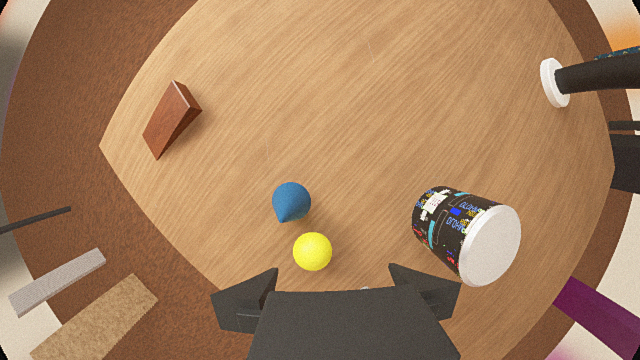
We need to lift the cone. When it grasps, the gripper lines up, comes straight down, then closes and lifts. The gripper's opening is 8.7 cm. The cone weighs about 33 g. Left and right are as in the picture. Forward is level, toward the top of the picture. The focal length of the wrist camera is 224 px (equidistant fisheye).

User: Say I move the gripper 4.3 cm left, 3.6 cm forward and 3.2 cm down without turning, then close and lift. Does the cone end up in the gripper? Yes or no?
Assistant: Yes
